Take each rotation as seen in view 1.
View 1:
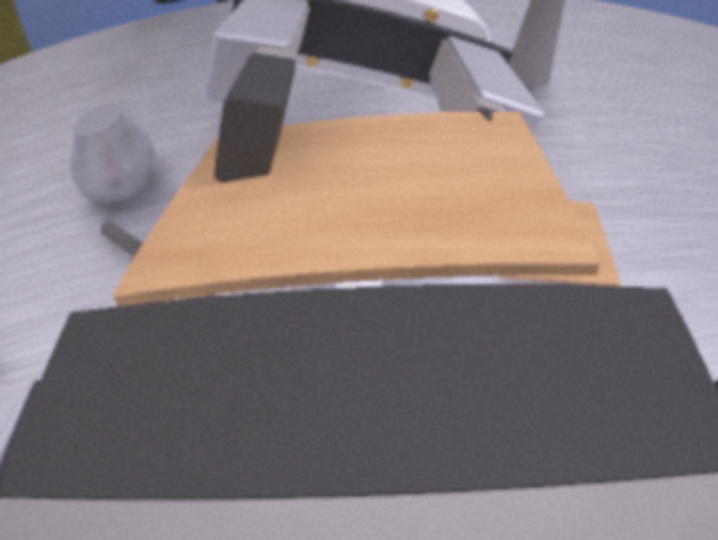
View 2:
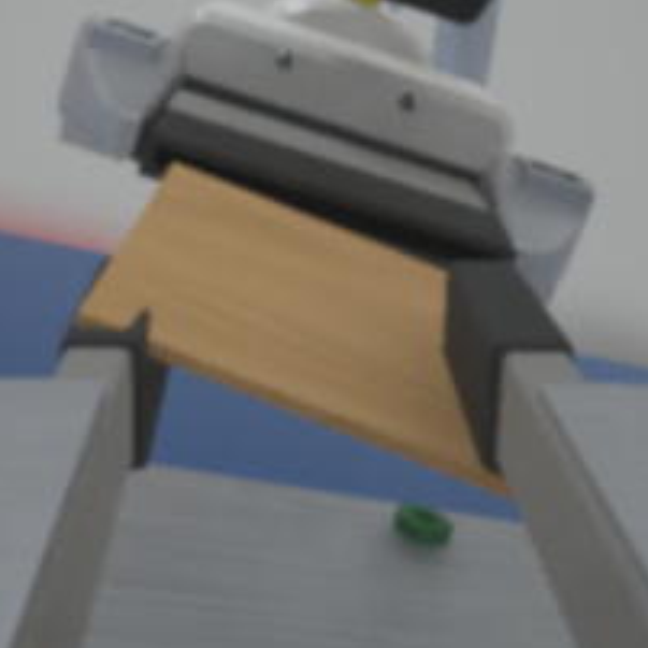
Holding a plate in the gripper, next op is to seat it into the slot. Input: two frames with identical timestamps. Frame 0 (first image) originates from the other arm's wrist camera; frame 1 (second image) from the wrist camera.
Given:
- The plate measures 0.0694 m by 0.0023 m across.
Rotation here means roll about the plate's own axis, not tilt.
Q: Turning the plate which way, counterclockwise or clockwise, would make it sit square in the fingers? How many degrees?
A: 21° clockwise
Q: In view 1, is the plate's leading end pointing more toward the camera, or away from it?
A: toward
